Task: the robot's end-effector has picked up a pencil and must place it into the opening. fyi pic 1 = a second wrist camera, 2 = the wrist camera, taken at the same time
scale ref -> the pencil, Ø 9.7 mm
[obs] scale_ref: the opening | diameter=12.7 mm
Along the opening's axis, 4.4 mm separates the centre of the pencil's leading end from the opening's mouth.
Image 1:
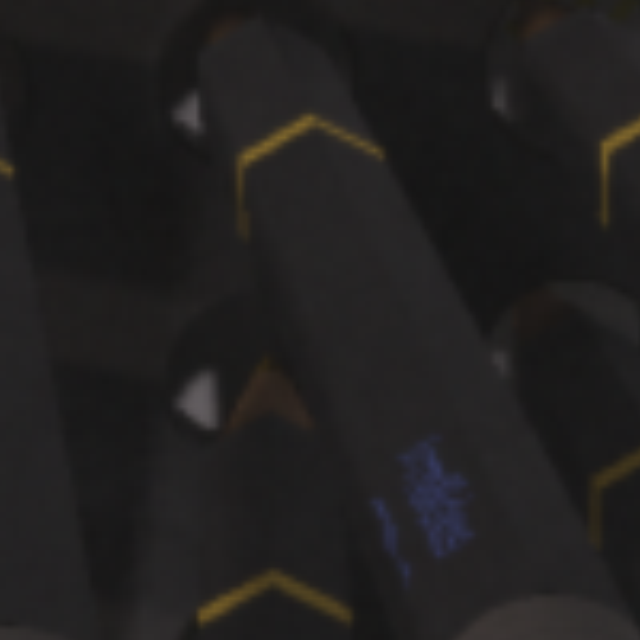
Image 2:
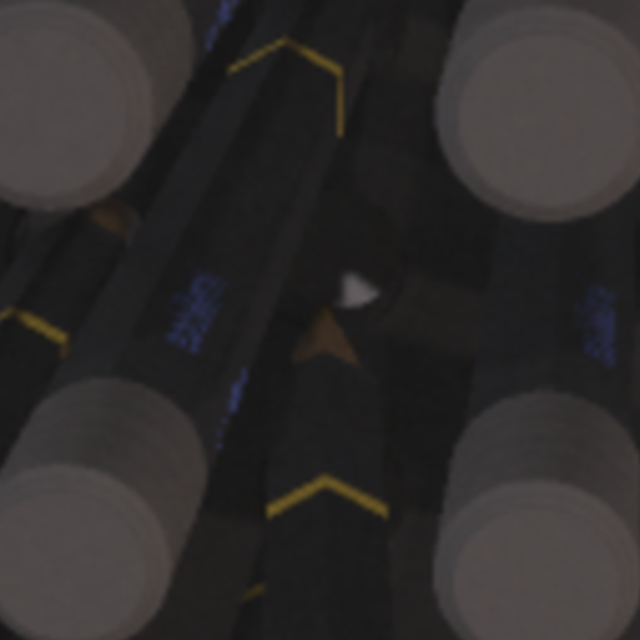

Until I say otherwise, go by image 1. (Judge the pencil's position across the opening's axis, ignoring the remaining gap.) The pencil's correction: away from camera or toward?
Away from the camera.
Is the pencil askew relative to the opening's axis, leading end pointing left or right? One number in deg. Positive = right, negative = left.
6
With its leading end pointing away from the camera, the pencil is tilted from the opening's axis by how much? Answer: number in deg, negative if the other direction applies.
2
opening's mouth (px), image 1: (261, 382)
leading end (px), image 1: (269, 362)
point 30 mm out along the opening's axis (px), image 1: (319, 547)
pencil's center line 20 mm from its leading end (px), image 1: (271, 468)
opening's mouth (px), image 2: (328, 262)
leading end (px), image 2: (323, 312)
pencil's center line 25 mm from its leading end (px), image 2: (324, 419)
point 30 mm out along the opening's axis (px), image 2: (286, 384)
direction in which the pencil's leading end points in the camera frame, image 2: [0.00, -0.50, 0.87]
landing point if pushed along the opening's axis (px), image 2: (328, 295)
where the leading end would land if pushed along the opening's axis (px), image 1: (262, 341)
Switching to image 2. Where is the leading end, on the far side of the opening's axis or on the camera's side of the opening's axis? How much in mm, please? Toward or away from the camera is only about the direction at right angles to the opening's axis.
3 mm to the far side
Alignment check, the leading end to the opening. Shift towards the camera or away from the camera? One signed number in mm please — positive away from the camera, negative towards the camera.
-3
